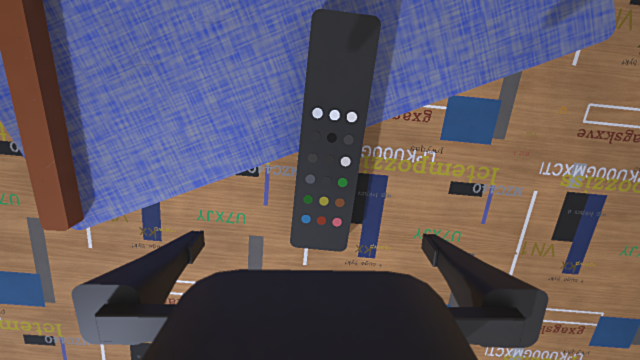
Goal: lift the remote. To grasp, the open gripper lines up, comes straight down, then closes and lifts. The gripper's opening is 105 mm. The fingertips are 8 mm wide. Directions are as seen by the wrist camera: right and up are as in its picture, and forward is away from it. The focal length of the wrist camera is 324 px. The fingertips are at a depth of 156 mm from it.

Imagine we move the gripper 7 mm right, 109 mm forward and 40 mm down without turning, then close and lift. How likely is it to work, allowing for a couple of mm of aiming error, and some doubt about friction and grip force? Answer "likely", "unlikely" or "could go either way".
unlikely

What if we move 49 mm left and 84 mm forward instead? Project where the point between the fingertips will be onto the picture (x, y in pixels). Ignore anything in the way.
(249, 218)

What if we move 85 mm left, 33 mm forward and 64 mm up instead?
(169, 119)

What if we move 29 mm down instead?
(313, 299)

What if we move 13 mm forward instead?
(314, 234)

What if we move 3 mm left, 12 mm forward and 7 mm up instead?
(309, 221)

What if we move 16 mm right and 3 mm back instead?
(347, 240)

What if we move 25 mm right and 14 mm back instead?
(369, 245)

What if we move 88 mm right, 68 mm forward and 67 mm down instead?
(442, 317)
